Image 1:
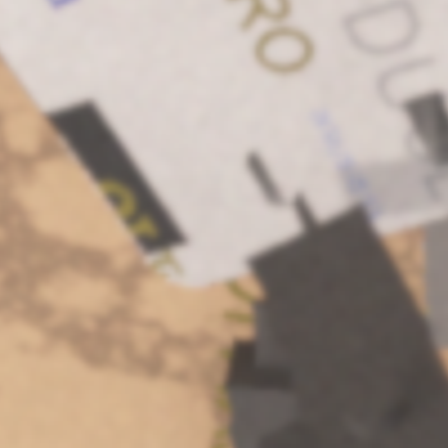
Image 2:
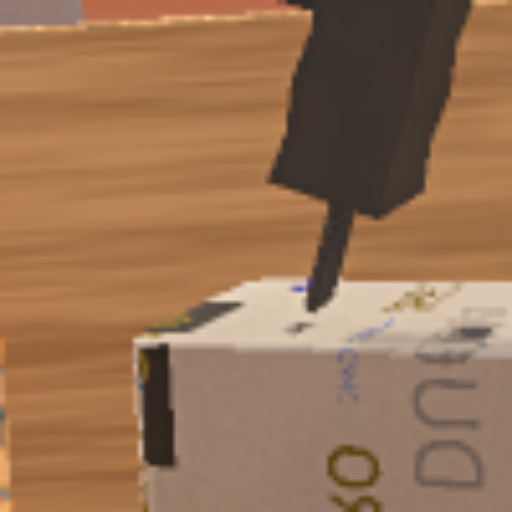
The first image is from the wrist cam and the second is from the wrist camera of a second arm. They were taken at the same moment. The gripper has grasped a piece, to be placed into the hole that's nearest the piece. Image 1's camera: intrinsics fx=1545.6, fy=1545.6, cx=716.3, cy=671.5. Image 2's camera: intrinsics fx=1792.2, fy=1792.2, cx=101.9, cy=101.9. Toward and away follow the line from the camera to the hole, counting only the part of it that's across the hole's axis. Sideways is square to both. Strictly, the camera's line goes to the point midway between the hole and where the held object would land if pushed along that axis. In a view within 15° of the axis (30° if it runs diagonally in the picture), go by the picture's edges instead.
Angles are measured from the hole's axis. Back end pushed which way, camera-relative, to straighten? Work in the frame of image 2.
Away from the camera.
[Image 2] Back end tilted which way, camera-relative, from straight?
Toward the camera.
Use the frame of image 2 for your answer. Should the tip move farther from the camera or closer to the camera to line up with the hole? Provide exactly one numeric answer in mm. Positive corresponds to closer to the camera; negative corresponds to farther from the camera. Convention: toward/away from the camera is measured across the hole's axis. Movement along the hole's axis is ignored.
-3.6
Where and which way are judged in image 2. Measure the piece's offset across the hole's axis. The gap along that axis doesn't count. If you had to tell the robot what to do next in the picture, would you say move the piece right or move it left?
I'd say move it left.
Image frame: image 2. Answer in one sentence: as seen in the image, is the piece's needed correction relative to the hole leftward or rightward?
Its needed correction is leftward.
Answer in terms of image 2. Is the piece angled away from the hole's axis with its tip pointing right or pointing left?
Left
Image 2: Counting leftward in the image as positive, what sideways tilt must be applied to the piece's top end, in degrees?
16°
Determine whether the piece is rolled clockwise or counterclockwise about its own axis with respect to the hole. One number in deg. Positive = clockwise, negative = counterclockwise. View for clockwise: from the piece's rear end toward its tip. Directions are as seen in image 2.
1
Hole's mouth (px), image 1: [265, 181]
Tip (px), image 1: [308, 217]
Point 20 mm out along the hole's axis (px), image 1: [235, 330]
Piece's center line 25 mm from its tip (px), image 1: [381, 390]
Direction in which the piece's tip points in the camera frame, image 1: [-0.38, -0.71, 0.58]
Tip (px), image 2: [317, 304]
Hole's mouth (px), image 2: [297, 327]
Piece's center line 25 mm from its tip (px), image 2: [384, 42]
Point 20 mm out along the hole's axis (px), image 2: [285, 113]
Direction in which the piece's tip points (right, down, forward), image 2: [-0.20, 0.95, 0.25]
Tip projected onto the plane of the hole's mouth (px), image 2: [318, 334]
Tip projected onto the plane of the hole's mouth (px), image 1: [311, 198]
